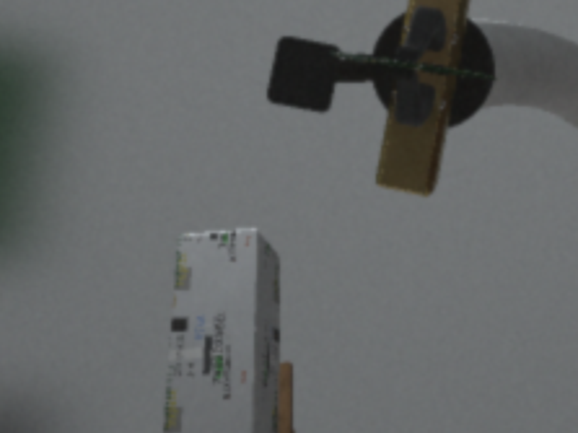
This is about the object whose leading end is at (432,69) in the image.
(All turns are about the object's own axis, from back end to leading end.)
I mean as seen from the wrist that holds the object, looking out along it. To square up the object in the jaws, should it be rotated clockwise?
No
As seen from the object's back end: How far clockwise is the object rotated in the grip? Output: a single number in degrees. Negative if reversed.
+2
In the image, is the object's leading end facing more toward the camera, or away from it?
Toward
